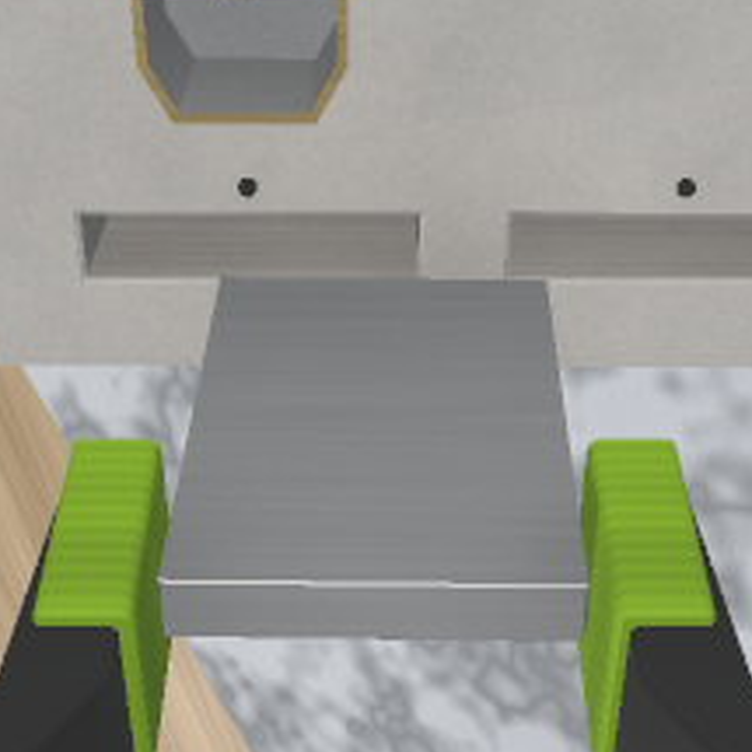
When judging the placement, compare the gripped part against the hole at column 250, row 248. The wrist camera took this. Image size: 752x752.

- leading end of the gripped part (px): (383, 302)
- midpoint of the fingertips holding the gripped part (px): (374, 523)
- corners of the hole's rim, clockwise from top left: (79, 216), (419, 217), (418, 280), (86, 279)
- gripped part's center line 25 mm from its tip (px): (378, 429)
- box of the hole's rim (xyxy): [79, 216, 419, 280]
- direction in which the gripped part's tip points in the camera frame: [0.02, -0.58, 0.81]
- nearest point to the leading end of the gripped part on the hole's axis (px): (248, 260)
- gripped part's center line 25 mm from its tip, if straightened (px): (383, 423)
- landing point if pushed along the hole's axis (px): (383, 290)

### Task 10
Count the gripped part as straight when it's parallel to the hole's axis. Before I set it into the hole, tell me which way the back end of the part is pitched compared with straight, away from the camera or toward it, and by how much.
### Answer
Away from the camera by 1.6°

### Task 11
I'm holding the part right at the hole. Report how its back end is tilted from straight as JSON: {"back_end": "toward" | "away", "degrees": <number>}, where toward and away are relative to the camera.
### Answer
{"back_end": "away", "degrees": 1.6}

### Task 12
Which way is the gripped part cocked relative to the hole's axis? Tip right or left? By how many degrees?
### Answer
0.8° right

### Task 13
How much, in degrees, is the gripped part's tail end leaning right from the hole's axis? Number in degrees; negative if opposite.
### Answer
-0.8

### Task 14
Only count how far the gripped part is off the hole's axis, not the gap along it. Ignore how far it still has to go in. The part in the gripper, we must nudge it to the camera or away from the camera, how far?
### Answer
To the camera, 3.6 mm.

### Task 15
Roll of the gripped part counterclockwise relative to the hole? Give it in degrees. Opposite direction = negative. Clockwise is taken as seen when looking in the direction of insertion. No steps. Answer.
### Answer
0.0
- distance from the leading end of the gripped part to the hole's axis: 14.9 mm
